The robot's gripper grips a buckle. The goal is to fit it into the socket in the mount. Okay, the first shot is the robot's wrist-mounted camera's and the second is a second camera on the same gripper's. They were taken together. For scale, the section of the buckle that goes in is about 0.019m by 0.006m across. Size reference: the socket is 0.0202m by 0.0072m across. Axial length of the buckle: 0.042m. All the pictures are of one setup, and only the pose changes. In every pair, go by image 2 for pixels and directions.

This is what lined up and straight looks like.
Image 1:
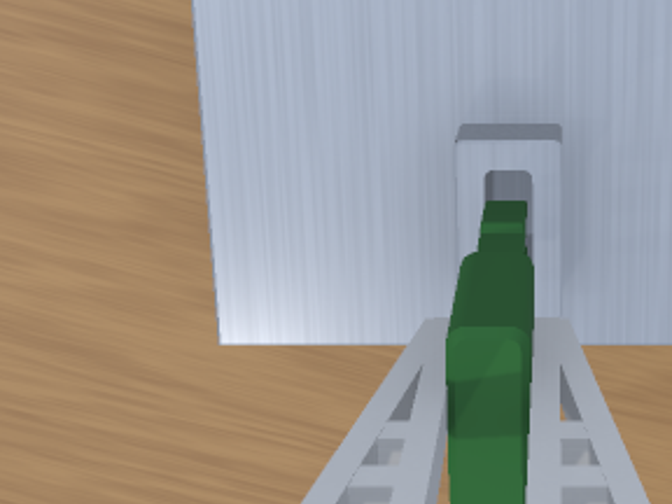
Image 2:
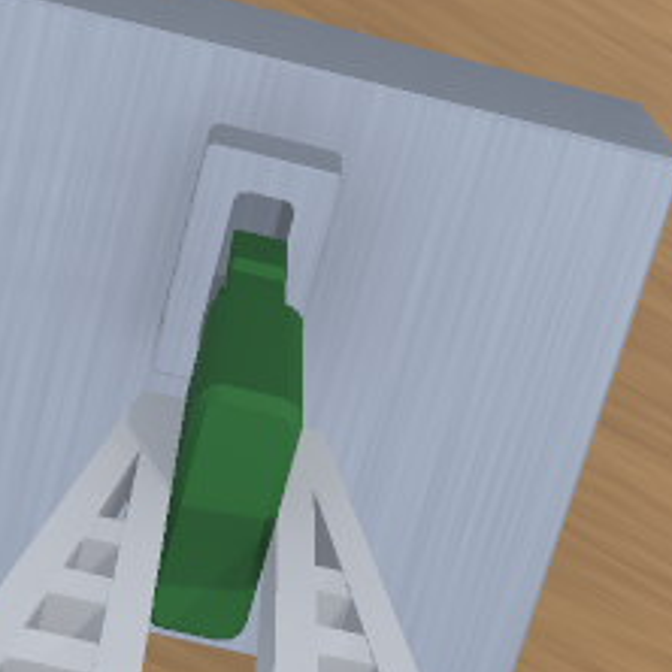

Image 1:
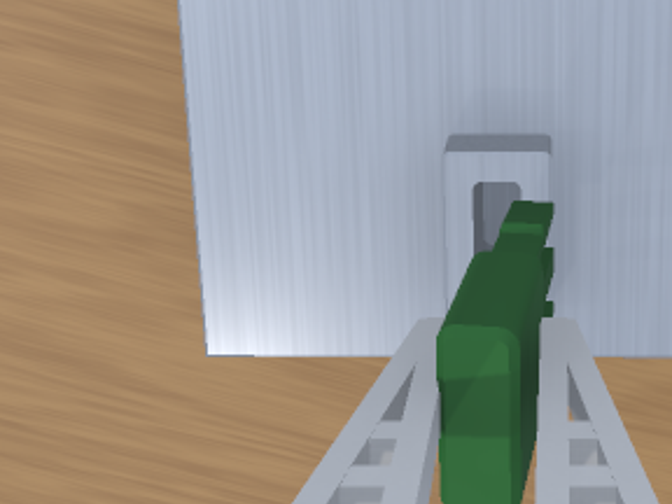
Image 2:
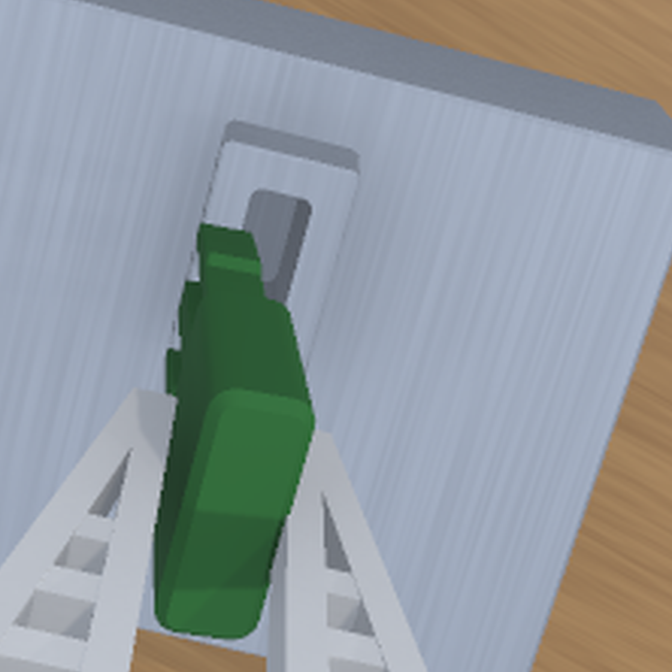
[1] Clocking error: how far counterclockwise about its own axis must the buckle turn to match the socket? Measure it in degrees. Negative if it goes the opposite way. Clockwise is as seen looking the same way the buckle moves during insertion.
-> -0.1
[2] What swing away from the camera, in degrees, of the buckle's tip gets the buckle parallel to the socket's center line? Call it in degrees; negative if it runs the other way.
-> 0.9
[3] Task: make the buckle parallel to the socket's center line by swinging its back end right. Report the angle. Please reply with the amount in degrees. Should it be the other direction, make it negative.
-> -6.9
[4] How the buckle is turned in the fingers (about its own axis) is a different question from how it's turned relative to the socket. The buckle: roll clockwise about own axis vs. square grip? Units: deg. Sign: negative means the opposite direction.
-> 0.0
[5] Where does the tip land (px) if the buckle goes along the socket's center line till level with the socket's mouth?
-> (212, 273)

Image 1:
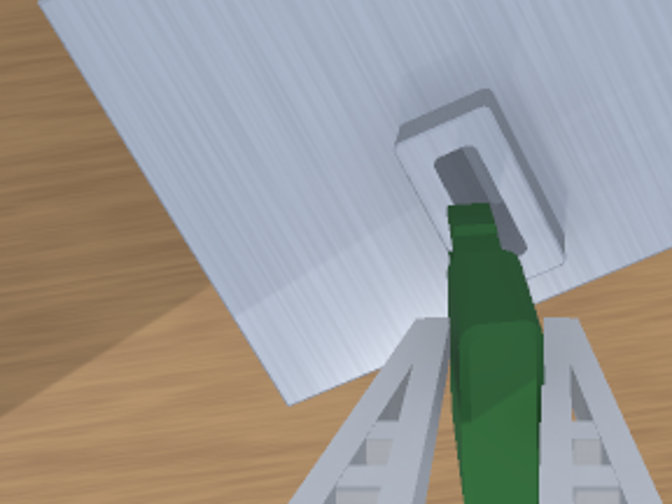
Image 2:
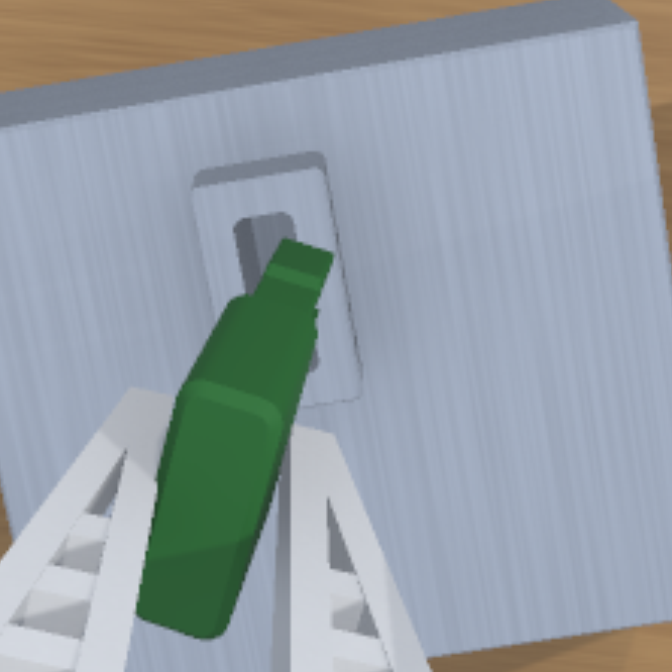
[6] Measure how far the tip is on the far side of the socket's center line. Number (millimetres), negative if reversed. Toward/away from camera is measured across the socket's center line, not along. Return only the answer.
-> -2.3
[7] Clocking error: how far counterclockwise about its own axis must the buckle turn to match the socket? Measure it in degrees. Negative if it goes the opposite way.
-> 24.4
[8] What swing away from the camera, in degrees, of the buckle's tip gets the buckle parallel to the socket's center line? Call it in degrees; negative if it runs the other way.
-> 2.8
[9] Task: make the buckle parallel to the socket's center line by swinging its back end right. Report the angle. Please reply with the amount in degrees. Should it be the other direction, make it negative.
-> 8.5
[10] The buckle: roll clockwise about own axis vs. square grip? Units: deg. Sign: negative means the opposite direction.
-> -0.4
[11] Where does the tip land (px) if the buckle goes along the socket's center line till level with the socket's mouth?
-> (291, 278)
